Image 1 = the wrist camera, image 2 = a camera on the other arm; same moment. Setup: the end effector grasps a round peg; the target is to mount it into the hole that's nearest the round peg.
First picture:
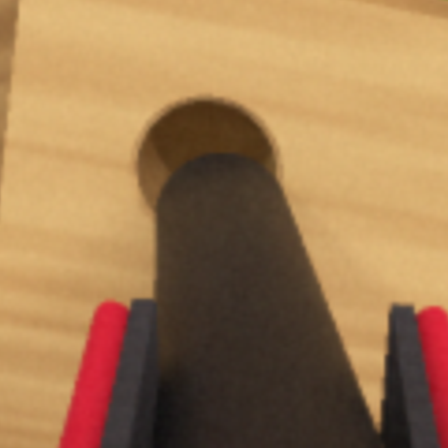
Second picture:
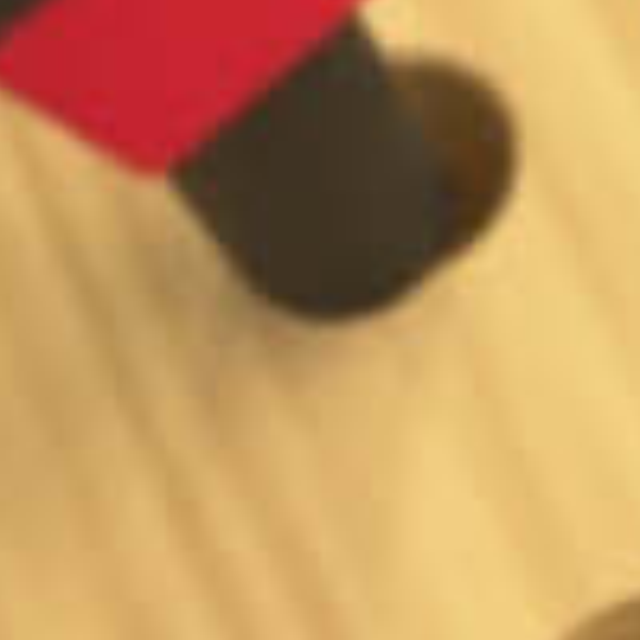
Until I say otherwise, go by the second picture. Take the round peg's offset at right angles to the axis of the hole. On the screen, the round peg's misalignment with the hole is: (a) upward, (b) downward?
(b) downward

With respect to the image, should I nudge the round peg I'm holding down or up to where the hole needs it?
up

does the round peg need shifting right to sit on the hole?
yes

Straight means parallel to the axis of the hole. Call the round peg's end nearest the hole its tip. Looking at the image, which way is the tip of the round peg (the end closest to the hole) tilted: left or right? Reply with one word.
left

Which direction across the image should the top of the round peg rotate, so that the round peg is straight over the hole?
Left

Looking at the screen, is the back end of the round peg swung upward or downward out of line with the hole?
downward

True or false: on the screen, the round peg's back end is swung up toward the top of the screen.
False
